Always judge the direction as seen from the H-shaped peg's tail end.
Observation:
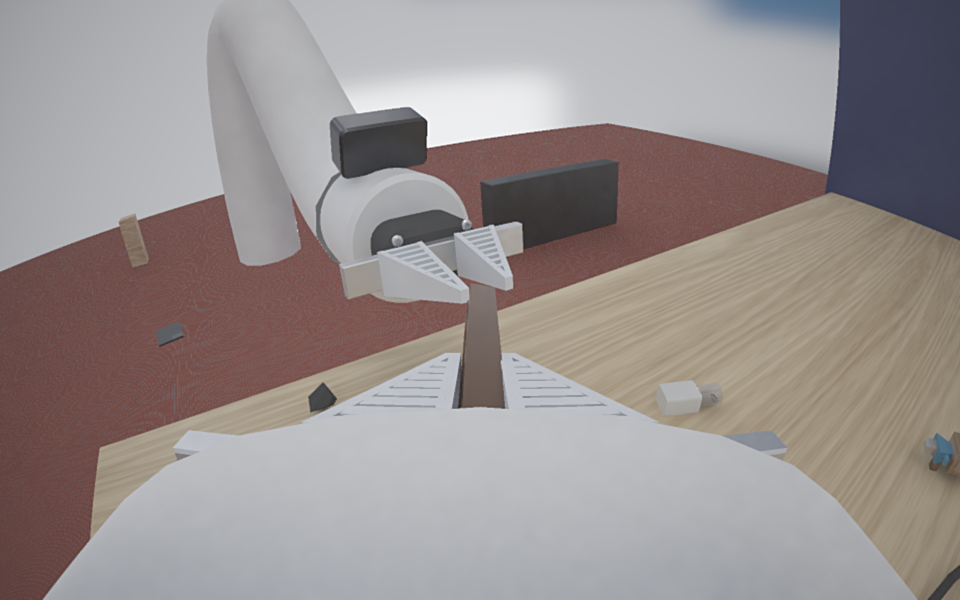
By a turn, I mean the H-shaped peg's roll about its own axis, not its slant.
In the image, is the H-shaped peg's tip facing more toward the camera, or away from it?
away
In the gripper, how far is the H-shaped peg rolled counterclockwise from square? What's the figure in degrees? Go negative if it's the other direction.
-11
